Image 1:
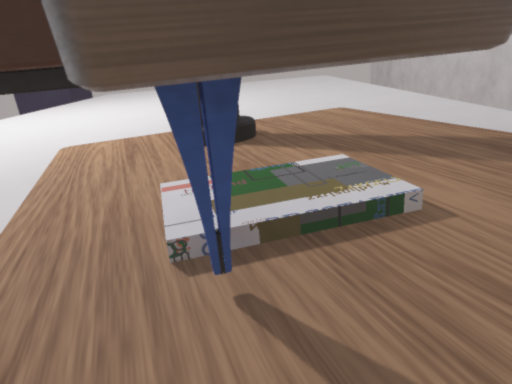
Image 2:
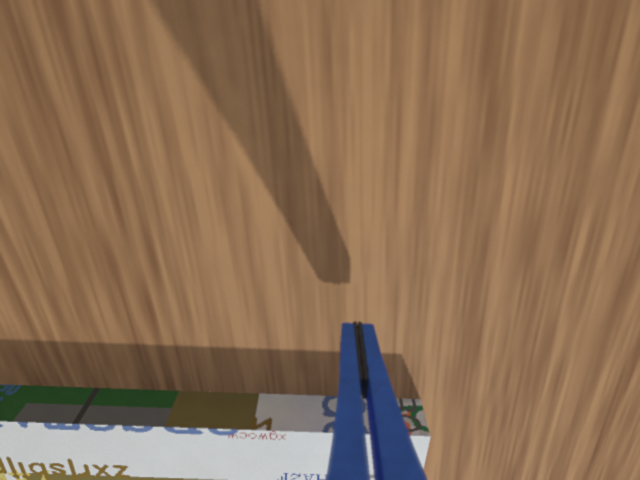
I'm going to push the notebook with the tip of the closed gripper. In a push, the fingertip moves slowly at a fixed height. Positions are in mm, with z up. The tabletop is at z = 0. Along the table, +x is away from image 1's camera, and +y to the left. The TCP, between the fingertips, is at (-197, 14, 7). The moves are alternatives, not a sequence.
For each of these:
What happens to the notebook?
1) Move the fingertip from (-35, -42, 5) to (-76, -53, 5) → It slides, and turns clockwise by about 10° (seen from above).
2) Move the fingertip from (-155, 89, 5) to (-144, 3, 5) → It slides, and turns counterclockwise by about 15° (seen from above).
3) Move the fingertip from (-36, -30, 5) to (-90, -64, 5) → It slides, and turns clockwise by about 20° (seen from above).
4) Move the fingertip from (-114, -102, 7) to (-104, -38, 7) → It slides, and turns counterclockwise by about 5° (seen from above).
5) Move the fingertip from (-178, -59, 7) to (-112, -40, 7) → It slides, and turns counterclockwise by about 20° (seen from above).
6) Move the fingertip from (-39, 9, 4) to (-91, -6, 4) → It slides along with almost no turn.
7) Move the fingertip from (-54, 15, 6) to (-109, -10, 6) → It slides along with almost no turn.
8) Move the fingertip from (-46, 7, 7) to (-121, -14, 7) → It slides along with almost no turn.
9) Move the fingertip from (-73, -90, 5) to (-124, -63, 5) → It slides, and turns clockwise by about 15° (seen from above).
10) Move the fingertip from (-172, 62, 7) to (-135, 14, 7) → It slides along with almost no turn.
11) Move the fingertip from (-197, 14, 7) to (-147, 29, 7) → It slides, and turns clockwise by about 15° (seen from above).
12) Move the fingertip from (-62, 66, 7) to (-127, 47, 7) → It slides, and turns counterclockwise by about 20° (seen from above).
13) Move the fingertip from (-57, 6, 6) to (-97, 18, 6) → It slides, and turns counterclockwise by about 15° (seen from above).
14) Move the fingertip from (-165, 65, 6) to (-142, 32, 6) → It slides along with almost no turn.
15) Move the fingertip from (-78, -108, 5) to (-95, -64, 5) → It slides along with almost no turn.
